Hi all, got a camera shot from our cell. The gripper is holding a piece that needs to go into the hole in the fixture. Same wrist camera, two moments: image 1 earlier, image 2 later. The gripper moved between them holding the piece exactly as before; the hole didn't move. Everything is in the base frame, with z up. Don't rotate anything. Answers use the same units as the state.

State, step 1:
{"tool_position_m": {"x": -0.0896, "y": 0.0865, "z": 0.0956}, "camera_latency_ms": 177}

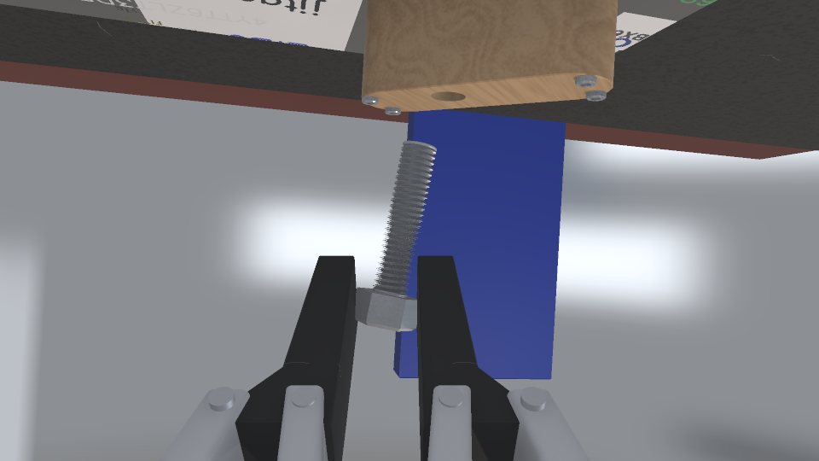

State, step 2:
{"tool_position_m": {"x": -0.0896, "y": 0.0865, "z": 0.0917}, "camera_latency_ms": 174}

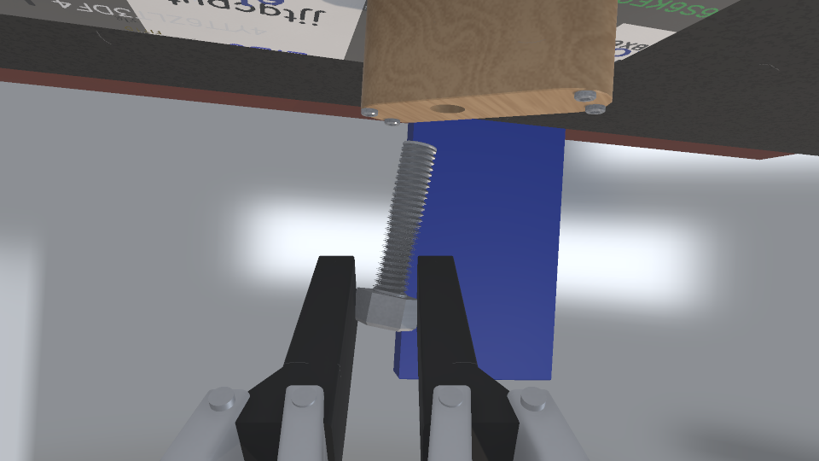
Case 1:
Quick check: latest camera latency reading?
174 ms
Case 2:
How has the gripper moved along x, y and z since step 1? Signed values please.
{"x": 0.0000, "y": 0.0000, "z": -0.0039}
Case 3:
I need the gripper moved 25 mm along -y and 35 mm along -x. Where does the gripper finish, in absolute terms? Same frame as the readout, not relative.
{"x": -0.1246, "y": 0.0615, "z": 0.0917}
